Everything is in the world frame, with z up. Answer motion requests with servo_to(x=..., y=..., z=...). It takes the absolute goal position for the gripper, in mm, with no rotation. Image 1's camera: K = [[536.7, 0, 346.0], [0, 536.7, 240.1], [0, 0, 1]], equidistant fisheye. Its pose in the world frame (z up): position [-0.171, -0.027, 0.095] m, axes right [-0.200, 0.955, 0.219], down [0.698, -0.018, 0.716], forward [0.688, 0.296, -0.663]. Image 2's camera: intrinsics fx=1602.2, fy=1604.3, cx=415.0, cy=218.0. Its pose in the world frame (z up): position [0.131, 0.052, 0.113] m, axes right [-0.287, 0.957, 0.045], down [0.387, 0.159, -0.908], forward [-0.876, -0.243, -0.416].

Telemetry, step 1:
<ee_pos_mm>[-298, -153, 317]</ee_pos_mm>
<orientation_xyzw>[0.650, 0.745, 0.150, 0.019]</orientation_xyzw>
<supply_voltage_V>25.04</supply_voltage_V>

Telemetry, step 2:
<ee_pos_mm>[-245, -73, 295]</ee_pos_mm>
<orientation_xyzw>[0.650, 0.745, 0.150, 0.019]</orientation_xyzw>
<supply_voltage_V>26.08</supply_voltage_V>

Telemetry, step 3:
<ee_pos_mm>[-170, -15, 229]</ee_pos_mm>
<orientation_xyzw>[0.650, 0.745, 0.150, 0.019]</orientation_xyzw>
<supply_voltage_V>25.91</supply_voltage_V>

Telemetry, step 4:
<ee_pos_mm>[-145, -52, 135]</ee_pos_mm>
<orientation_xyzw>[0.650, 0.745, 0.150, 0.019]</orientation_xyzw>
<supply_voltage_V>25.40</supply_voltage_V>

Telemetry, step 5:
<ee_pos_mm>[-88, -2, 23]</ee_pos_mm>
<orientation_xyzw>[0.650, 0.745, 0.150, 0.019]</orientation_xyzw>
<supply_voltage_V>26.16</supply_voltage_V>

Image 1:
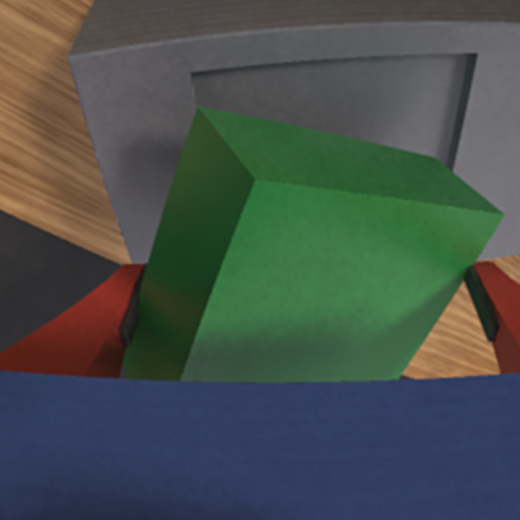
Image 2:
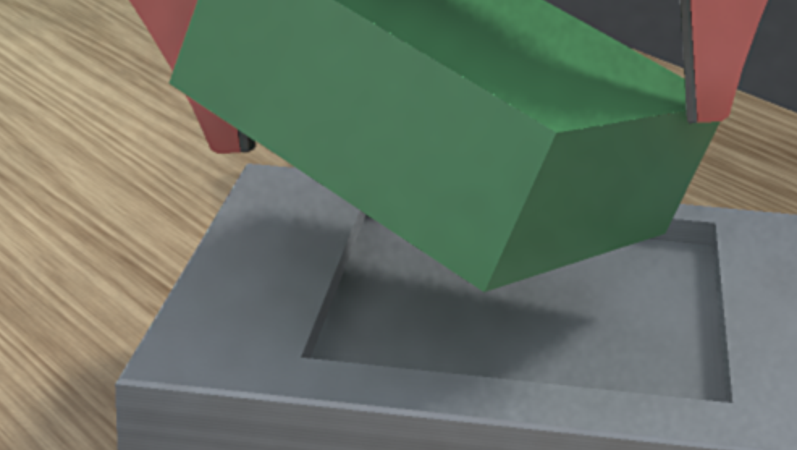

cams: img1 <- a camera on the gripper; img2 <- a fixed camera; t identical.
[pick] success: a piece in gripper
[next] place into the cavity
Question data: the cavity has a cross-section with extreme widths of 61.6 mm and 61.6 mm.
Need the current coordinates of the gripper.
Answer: [-88, -2, 23]

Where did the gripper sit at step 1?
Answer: [-298, -153, 317]
